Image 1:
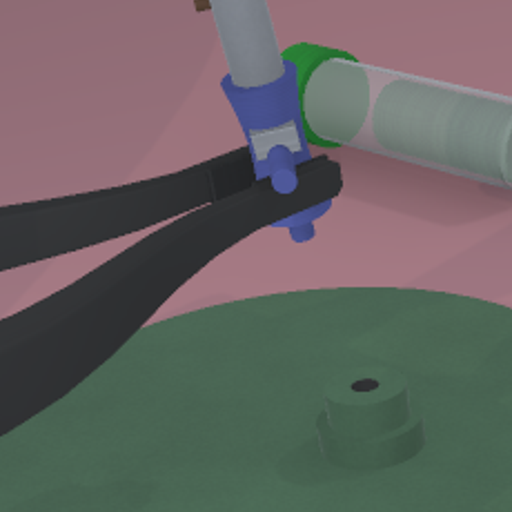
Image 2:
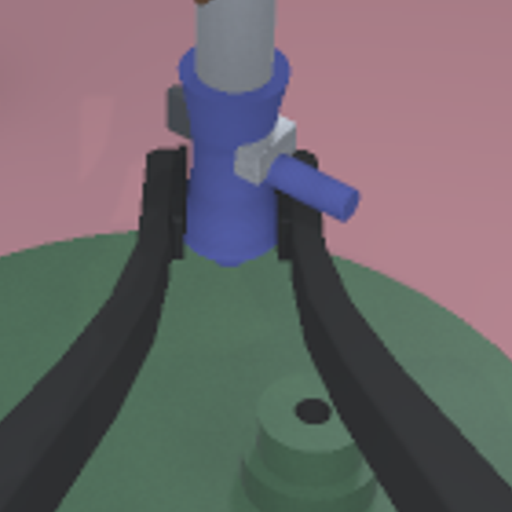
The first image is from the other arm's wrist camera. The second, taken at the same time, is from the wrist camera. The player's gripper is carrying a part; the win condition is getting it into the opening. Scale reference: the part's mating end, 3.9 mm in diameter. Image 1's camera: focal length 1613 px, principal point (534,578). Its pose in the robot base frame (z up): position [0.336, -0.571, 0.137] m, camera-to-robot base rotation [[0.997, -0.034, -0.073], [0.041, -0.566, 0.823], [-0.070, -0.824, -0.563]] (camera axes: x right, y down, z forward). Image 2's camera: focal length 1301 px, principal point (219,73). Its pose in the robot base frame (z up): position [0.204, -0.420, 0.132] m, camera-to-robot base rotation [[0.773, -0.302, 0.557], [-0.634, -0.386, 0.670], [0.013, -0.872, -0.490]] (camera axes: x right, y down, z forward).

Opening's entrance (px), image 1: (365,385)
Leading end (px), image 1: (303,236)
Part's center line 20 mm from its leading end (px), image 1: (271,119)
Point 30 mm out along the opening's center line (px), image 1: (339,211)
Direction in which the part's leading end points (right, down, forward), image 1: [0.16, 0.75, 0.64]
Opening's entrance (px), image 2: (313,411)
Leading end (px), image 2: (229,255)
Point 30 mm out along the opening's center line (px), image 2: (325,213)
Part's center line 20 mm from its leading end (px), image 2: (233,122)
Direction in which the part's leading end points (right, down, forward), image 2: [-0.02, 0.80, 0.60]
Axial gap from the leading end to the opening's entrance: 23 mm
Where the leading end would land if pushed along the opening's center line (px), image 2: (226,406)
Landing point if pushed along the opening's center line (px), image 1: (324,366)
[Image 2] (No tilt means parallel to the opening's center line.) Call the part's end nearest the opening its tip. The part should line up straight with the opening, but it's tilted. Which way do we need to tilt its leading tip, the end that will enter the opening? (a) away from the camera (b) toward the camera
b
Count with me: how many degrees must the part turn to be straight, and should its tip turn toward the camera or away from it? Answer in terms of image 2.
8 degrees, toward the camera.
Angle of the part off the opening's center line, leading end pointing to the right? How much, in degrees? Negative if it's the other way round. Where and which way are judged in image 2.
-1
